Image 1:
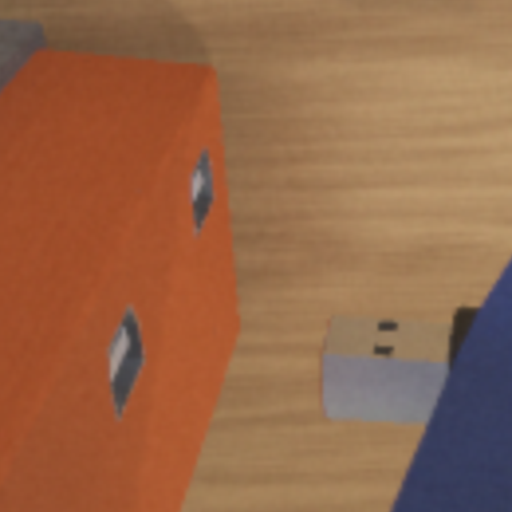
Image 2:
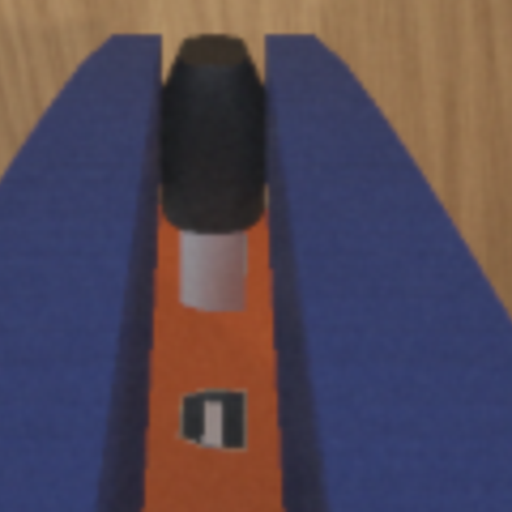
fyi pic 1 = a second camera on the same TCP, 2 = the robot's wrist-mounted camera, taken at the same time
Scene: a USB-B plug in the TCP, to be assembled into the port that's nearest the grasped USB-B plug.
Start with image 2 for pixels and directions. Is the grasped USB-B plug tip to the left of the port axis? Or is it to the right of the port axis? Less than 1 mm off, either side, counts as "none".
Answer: none
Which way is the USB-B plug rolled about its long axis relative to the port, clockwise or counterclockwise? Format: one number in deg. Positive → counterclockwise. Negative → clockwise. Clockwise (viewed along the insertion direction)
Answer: 2
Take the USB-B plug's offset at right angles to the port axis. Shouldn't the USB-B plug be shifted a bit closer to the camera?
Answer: Yes
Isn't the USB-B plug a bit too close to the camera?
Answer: No
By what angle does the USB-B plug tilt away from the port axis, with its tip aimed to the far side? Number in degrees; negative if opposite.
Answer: 2
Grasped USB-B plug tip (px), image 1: x=327, y=362
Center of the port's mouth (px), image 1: x=125, y=358
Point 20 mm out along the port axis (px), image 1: x=338, y=372
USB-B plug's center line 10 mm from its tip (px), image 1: x=430, y=368
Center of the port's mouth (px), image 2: x=213, y=417
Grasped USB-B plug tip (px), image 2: x=213, y=288
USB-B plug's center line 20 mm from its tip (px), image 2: x=213, y=146
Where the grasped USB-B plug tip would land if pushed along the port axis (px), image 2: x=208, y=412
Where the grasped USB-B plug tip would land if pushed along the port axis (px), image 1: x=127, y=348
